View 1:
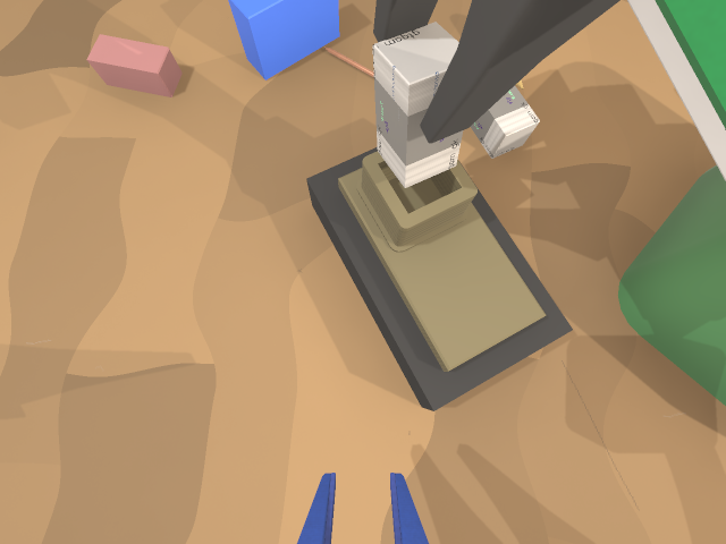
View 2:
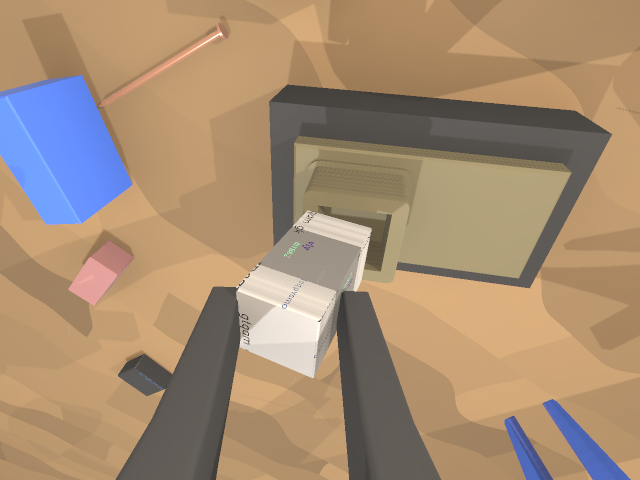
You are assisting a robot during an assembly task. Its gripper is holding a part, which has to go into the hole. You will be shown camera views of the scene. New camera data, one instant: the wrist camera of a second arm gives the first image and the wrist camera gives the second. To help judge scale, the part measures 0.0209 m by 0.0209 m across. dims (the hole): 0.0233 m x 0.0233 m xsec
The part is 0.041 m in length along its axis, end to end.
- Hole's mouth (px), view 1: (419, 175)
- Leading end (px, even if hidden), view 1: (415, 159)
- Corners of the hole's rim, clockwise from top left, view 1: (377, 163), (430, 139), (462, 187), (408, 213)
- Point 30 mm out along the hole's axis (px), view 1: (436, 123)
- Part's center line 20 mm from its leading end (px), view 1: (419, 113)
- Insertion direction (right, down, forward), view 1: [-0.03, 0.28, 0.96]
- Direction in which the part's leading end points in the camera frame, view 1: [0.07, 0.48, 0.87]
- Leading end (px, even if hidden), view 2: (335, 245)
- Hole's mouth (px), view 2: (351, 240)
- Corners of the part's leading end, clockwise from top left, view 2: (309, 211), (370, 228), (360, 278), (305, 260)
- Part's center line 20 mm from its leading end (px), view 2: (310, 283)
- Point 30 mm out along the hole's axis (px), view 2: (341, 304)
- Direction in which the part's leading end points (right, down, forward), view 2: [0.38, -0.51, 0.77]
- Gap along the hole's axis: 4.5 mm
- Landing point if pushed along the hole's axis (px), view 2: (337, 237)
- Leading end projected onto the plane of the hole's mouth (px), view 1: (414, 165)

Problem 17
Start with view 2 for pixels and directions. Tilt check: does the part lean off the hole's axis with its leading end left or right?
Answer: Right

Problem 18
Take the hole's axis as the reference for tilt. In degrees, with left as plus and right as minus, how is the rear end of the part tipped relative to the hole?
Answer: +13.7°

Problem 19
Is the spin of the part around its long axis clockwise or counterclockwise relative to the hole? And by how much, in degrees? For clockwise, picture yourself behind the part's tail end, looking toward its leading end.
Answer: 1.5° clockwise

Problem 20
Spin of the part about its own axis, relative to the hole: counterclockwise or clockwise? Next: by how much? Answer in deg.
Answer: 1.5° clockwise

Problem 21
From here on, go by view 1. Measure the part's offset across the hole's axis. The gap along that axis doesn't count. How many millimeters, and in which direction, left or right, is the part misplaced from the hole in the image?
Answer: 3.1 mm, left

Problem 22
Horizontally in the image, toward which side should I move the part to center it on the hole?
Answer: The right.
